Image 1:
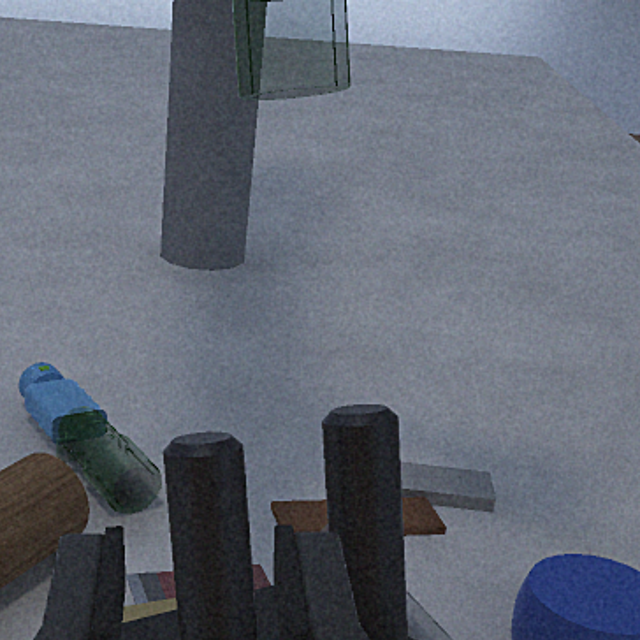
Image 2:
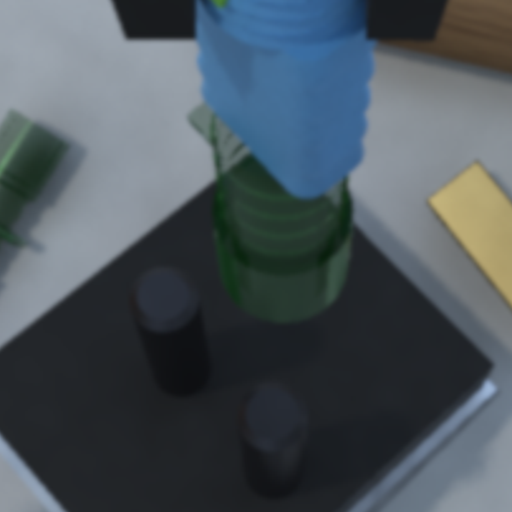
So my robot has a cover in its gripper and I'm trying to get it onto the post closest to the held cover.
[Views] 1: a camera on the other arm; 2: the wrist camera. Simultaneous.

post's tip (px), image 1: [359, 409]
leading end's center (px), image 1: [294, 93]
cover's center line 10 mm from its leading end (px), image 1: [291, 38]
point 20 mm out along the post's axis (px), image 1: [354, 308]
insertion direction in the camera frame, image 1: [0.09, 0.97, 0.22]
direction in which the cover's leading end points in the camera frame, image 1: [0.09, 0.97, 0.22]
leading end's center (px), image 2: [283, 262]
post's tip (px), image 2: [272, 413]
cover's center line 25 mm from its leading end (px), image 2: [283, 200]
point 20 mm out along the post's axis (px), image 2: [271, 387]
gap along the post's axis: 61 mm
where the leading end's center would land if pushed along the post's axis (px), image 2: [283, 370]
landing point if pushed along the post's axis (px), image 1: [313, 408]
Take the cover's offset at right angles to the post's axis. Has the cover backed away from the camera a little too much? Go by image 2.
Yes
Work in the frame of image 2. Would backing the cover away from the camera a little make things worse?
Yes
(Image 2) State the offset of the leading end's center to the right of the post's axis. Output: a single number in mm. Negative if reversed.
2
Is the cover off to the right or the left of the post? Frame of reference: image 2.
It's off to the right.
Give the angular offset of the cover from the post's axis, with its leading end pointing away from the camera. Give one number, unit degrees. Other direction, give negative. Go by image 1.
0
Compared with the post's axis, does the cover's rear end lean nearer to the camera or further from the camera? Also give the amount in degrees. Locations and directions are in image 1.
0°
